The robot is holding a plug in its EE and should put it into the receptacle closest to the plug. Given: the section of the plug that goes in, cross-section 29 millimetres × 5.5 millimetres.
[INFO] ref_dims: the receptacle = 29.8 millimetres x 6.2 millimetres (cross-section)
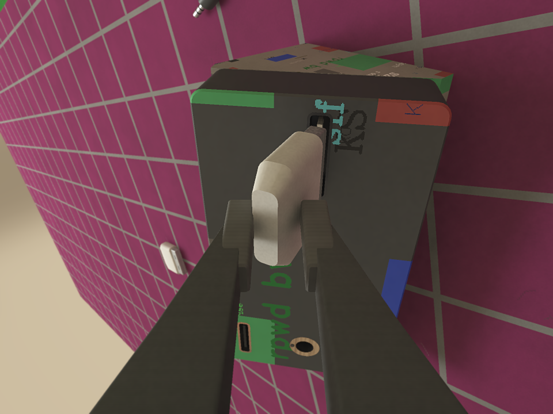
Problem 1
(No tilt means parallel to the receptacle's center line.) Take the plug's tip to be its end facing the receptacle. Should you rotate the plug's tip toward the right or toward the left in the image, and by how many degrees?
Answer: Toward the left, 16°
